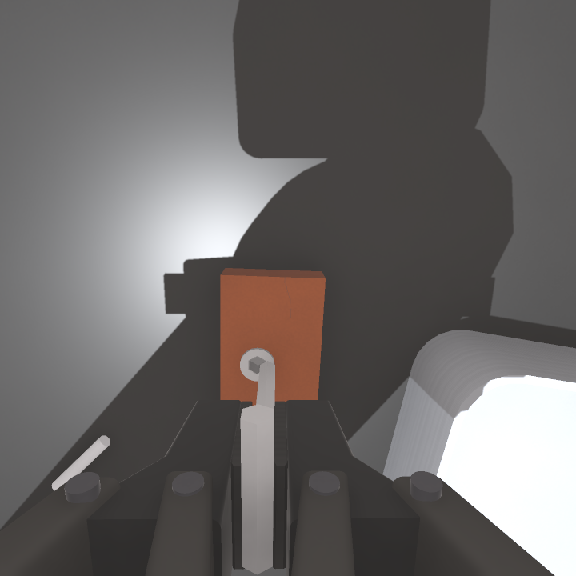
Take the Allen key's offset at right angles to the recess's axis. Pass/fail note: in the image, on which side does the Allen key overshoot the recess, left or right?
Right
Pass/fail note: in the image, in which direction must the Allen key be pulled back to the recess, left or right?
Left
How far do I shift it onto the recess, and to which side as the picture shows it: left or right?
3.4 mm to the left
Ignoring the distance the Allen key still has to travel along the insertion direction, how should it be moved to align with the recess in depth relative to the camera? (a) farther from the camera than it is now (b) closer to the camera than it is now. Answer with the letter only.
b
